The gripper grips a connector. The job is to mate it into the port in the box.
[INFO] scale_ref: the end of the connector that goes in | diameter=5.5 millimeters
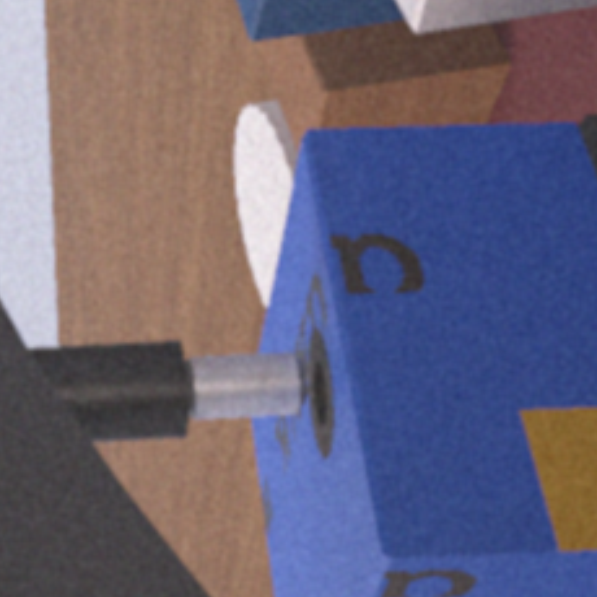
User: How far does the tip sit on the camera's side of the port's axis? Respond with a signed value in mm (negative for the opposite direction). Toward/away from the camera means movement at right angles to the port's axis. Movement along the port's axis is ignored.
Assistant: 2.2
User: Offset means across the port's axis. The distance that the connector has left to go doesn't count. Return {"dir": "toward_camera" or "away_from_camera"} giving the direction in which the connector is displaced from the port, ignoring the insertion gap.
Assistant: {"dir": "toward_camera"}
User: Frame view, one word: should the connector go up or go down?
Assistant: down
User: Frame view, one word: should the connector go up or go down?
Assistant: down
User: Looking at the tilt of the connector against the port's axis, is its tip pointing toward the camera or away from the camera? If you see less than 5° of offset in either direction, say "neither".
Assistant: neither
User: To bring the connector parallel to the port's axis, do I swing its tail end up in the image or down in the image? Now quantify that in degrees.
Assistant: up, 1°
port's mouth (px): (320, 392)
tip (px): (302, 382)
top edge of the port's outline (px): (317, 358)
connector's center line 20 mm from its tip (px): (83, 393)
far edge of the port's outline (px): (314, 392)
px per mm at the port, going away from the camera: 2.1
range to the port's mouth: 12.3 cm
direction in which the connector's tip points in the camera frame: [1.00, -0.03, 0.06]
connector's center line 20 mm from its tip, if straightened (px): (83, 389)
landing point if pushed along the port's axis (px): (324, 381)
